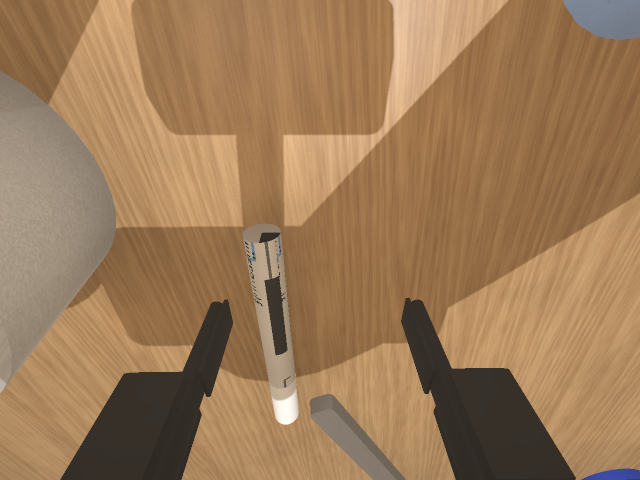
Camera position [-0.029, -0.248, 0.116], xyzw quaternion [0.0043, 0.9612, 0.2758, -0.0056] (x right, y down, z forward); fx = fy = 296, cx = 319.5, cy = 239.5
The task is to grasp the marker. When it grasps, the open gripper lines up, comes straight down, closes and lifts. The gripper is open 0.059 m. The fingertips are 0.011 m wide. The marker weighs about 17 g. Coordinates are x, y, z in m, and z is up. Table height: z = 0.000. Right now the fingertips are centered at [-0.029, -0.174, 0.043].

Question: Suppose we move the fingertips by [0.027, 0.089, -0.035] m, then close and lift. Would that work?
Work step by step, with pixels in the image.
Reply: Open fingertips: [223, 375] and [321, 374]
Their height above the table: 0.008 m
Way in: clear.
The fingers overlap it by 0.009 m from their tips.
Width at the pads: 0.015 m
Once gripped, the pads press on it head-on.
Weight: about 17 g
Center of mass: [277, 343], 0.030 m horizontally from the middle of where it's gripped
The pads can hold that.
Answer: Yes.

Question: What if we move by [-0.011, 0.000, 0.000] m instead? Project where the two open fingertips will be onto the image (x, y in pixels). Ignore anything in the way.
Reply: [263, 310] and [433, 309]

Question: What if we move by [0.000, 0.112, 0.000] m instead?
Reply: [264, 460] and [373, 458]

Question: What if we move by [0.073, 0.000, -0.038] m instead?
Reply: [88, 251] and [221, 250]
